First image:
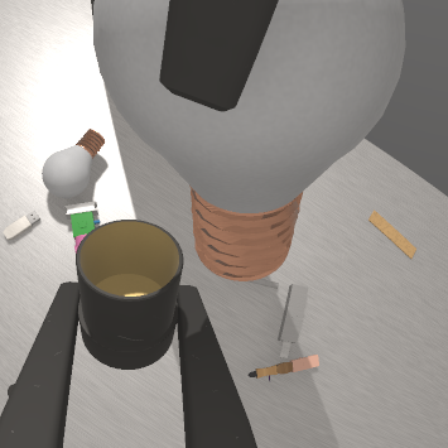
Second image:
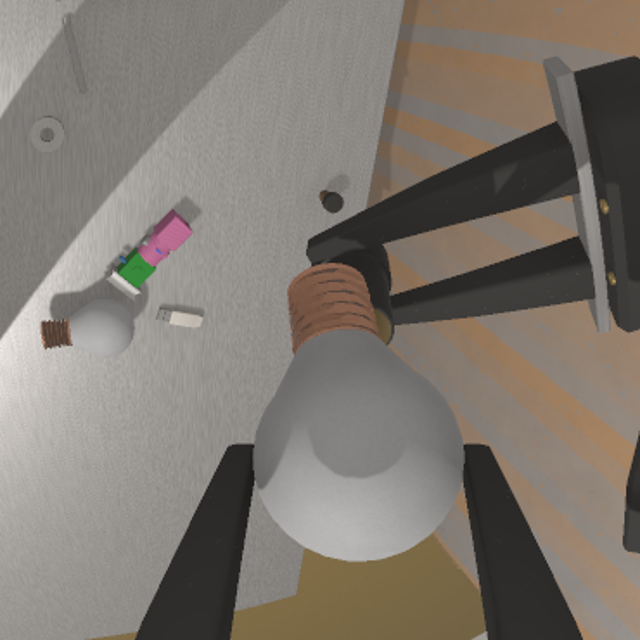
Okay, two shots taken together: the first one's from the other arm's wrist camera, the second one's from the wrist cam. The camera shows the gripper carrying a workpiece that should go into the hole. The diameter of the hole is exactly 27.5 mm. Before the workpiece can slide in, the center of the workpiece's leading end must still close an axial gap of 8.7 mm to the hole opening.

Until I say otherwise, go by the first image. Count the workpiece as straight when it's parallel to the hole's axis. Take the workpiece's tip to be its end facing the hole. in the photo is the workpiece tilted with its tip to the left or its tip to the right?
right
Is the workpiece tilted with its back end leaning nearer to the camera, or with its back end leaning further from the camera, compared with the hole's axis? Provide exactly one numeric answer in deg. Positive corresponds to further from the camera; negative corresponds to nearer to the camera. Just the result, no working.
-6
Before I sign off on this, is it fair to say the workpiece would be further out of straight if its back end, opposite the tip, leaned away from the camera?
No
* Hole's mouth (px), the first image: (129, 255)
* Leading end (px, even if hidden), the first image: (242, 242)
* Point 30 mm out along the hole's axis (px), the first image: (132, 168)
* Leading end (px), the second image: (326, 289)
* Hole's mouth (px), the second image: (353, 332)
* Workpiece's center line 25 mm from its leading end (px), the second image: (338, 354)
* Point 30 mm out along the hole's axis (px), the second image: (357, 398)
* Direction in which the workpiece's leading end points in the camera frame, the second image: [-0.18, -0.70, 0.69]
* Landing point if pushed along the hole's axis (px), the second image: (326, 272)
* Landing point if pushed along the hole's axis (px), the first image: (235, 263)
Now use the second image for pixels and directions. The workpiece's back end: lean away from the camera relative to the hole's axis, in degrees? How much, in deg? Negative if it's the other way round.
+8
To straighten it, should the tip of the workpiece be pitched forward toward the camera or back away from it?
The tip should be pitched back away from the camera.
